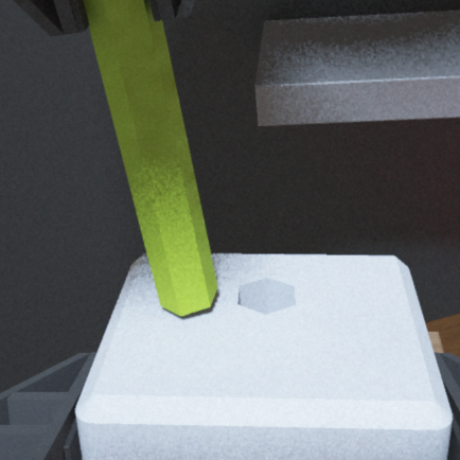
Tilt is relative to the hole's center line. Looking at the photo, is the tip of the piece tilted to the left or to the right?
To the right.
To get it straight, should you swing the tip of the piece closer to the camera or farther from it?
closer
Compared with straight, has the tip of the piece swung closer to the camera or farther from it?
farther
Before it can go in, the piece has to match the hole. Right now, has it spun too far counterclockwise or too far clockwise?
clockwise
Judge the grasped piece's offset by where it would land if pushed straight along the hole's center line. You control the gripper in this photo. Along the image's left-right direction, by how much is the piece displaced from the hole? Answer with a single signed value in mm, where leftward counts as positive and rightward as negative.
+10.6 mm
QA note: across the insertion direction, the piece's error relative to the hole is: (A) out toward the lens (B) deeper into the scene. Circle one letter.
A
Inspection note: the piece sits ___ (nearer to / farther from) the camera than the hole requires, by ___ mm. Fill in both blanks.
Nearer to, 2.1 mm
